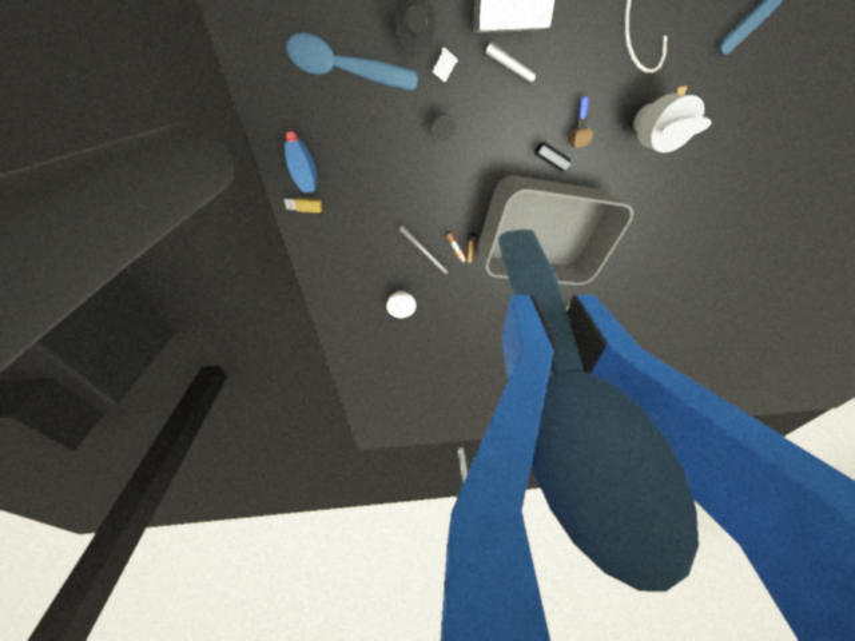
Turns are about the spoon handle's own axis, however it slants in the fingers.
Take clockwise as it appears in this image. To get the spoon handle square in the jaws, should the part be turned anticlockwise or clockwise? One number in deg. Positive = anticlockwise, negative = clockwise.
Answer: -10

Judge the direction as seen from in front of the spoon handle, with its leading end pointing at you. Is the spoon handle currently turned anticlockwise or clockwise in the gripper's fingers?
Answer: Clockwise

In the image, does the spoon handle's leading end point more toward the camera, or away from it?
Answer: Away
